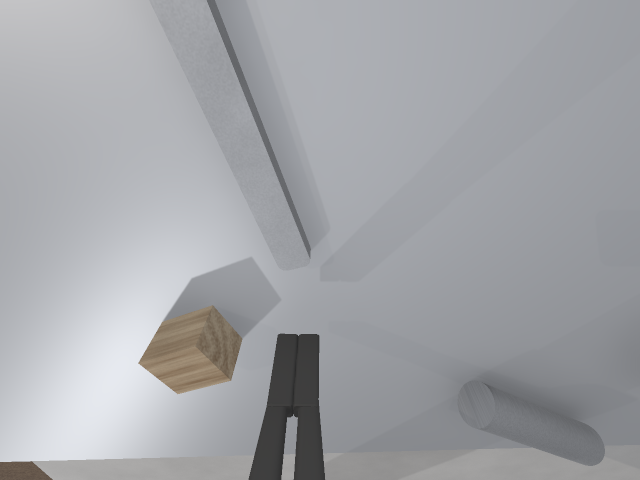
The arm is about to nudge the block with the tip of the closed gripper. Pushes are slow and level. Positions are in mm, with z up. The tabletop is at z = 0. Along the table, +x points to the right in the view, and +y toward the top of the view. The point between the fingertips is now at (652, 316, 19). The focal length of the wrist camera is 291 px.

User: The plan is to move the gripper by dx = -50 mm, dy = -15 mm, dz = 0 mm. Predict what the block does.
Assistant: It slides along with almost no turn.

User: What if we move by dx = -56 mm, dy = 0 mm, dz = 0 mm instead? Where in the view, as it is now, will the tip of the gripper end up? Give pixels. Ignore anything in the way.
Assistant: (180, 339)
